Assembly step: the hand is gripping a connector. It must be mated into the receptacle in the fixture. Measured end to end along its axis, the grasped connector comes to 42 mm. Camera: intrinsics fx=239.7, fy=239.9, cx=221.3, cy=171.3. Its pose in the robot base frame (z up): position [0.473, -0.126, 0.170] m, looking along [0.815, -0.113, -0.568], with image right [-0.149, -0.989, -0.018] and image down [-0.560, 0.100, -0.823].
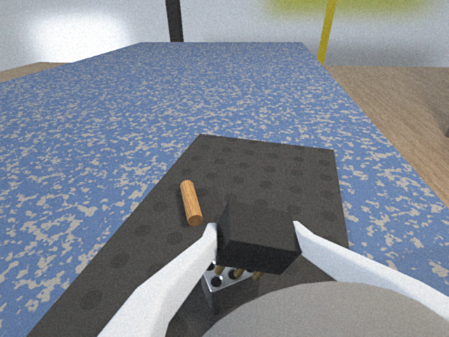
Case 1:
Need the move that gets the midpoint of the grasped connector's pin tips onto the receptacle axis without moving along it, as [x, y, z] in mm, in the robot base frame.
[5.2, 3.4, 0.0]
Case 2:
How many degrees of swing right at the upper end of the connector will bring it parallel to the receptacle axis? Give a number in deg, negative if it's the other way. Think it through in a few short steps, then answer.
Lower end at [236, 264]
30 mm back along its center line: [254, 237]
If it were straight, that would be at [237, 231]
The difference has a component of 17.1 px right
At about 1.84 px/mm, that's 17.1 / 1.84 = 9.3 mm
Its upper end leans asin(9.3 / 30) = 18° that way, so its lower end points left
So: -18
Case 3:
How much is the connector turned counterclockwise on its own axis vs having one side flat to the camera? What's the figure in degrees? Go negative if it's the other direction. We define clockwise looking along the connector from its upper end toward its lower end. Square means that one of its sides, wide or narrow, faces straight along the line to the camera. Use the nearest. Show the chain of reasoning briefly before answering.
Across its lower end, its midline runs from [215, 261] to [257, 267]
Square to the camera, that would run from [219, 250] to [255, 279]
So it's rolled about 33° counterclockwise
So: +33
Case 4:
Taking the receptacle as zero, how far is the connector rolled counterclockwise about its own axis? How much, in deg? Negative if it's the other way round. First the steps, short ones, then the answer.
Across its lower end, its midline runs from [215, 261] to [257, 267]
Matched to the receptacle, that would run from [217, 269] to [254, 259]
So it's rolled about 23° clockwise
So: -23
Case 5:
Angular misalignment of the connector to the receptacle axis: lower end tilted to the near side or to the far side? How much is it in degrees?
5° to the far side
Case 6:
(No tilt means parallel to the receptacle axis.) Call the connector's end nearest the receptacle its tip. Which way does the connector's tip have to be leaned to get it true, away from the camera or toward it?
Toward
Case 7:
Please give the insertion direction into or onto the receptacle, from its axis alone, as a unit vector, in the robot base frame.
[0.00, 0.00, -1.00]
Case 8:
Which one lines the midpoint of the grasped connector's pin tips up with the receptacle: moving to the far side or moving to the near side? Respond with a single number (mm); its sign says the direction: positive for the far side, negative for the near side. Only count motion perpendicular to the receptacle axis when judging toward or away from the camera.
+4.4
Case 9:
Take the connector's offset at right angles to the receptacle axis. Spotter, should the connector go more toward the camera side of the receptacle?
No
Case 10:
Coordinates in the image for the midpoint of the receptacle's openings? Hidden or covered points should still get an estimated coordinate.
[229, 266]
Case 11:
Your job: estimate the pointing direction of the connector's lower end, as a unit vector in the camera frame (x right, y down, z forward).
[-0.29, 0.73, 0.62]
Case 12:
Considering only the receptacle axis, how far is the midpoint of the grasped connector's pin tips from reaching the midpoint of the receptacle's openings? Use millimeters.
8.4 mm
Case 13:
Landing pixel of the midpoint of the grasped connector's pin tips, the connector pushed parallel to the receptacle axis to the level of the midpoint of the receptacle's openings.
[236, 272]
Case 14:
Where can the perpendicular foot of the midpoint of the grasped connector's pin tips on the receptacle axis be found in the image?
[229, 258]
